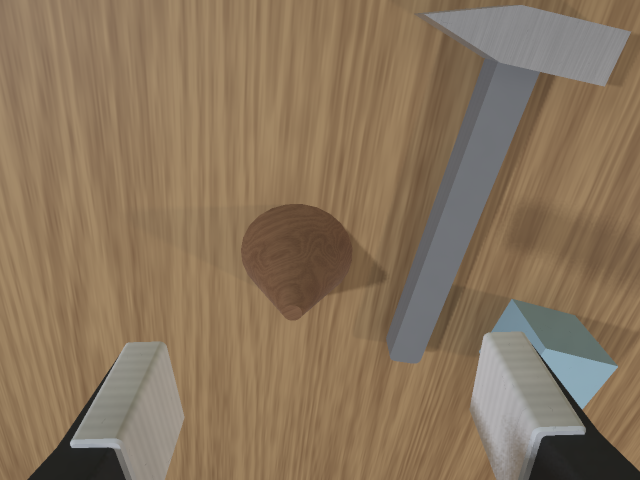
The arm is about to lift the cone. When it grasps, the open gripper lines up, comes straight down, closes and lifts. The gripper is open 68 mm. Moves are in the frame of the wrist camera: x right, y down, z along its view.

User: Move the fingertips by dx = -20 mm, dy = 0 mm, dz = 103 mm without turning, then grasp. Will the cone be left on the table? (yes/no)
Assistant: yes
